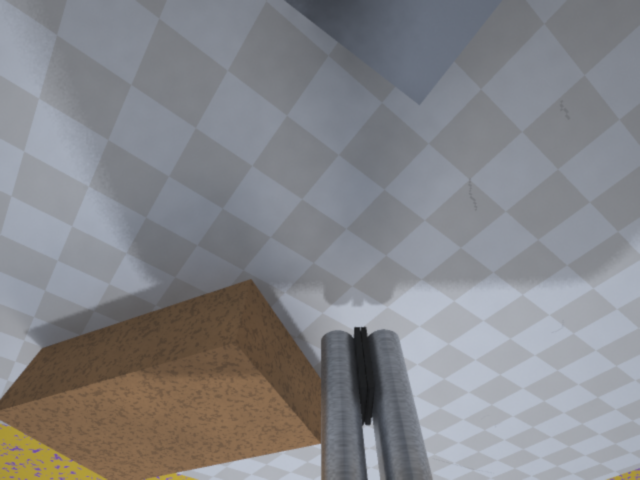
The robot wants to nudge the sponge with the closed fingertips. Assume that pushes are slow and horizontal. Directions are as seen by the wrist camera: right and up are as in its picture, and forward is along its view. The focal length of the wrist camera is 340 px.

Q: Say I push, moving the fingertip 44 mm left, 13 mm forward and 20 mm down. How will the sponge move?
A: It slides along with almost no turn.

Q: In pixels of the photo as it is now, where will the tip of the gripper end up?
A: [233, 388]
